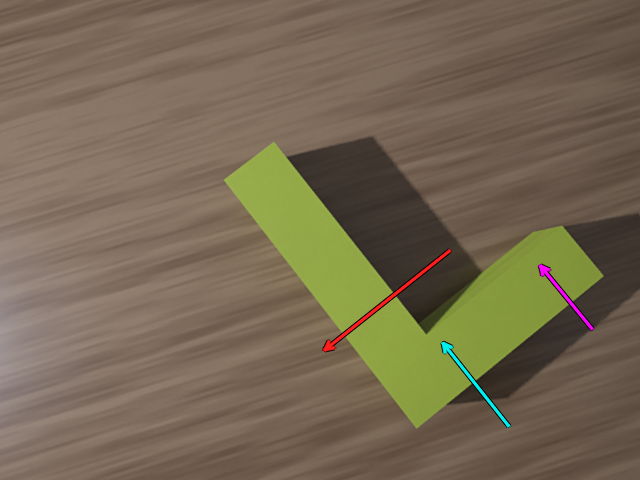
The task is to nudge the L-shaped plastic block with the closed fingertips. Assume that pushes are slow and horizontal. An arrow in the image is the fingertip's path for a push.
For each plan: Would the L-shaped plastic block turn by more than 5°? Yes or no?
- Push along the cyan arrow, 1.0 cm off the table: No
